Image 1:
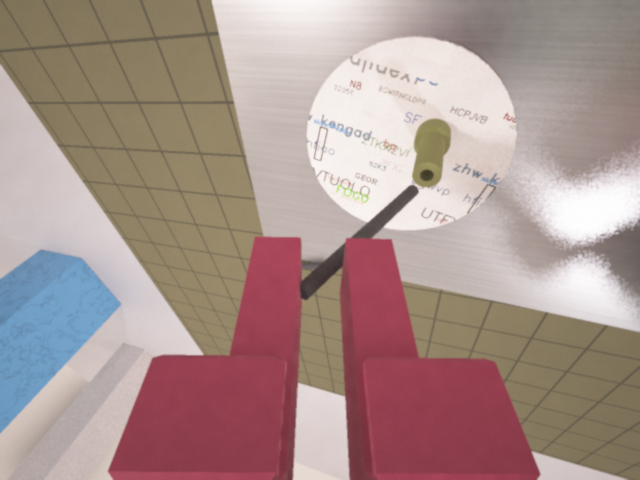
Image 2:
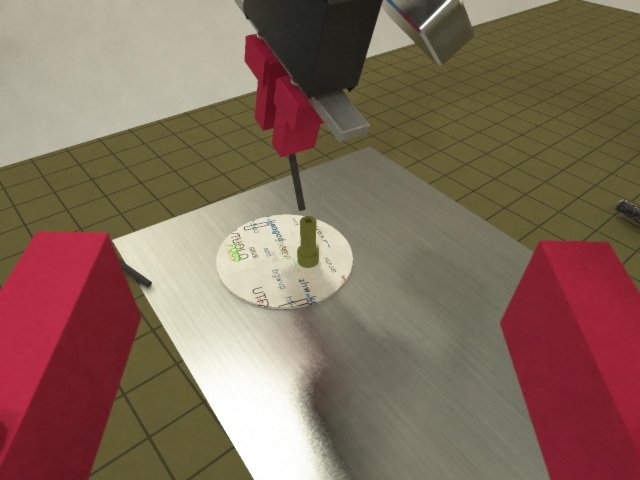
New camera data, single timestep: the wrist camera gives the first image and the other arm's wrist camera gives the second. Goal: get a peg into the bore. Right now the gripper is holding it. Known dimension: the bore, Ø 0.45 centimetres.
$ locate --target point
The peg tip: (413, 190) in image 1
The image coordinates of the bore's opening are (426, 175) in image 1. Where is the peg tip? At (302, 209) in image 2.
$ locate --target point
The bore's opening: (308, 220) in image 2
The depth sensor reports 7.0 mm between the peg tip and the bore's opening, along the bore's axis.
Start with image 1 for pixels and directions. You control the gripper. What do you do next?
Tilt the peg's rear end 21 degrees right and 3 degrees away from the camera, pivoting on its tip. Move the peg 0.35 cm right and 0.20 cm towards the camera. Then slide it straight in.
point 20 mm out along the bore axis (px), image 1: (421, 210)
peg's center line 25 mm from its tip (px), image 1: (372, 227)
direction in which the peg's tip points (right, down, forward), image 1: [0.63, -0.52, 0.57]
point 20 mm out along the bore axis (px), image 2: (308, 192)
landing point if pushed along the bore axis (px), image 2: (302, 219)
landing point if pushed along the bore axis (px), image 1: (415, 179)
